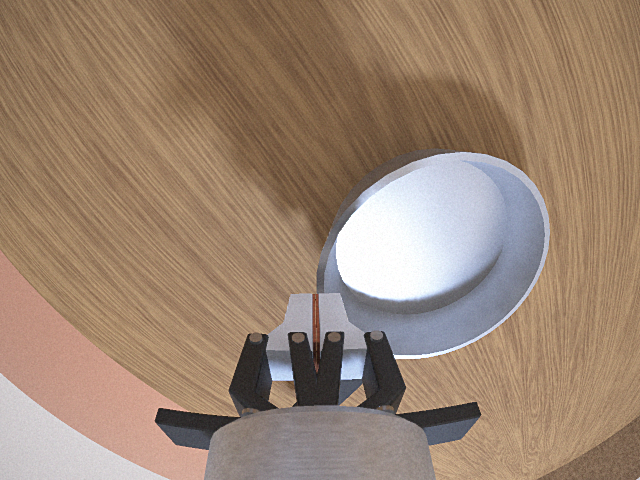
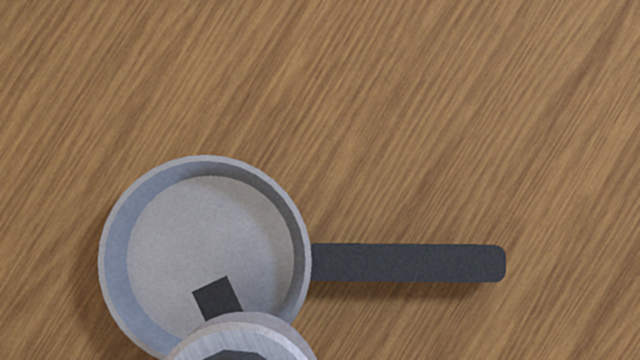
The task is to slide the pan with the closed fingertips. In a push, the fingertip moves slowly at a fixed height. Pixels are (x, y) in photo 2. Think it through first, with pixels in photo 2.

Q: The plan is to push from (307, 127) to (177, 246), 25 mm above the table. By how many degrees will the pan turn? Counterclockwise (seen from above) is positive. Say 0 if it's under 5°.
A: Center of mass: (227, 260)
Looking along the push, its line passes 25 mm right of the center of mass.
Pushing on the right turns it counterclockwise.
Answer: 35
